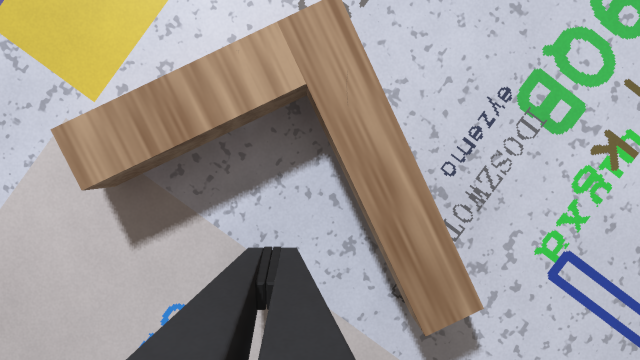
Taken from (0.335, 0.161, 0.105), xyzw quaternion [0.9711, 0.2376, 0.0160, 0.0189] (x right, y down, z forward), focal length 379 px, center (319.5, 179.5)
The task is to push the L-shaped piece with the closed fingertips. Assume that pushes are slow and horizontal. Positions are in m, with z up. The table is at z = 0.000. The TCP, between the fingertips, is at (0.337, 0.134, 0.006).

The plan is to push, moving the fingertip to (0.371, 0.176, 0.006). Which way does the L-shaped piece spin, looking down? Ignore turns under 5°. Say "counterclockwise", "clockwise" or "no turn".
counterclockwise
